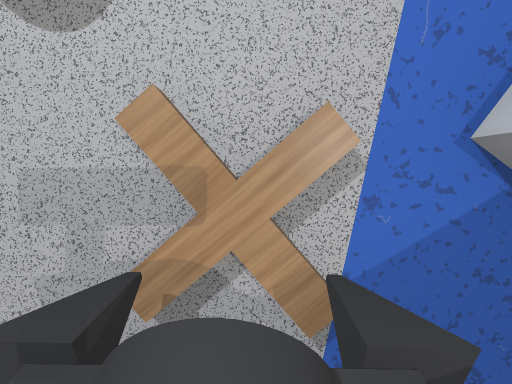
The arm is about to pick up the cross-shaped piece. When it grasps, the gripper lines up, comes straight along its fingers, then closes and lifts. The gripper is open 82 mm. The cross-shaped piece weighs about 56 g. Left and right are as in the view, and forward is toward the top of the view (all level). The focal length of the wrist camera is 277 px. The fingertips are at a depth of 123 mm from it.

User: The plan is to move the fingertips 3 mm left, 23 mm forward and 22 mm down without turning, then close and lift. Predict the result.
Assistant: It's held firmly, and lifts cleanly.
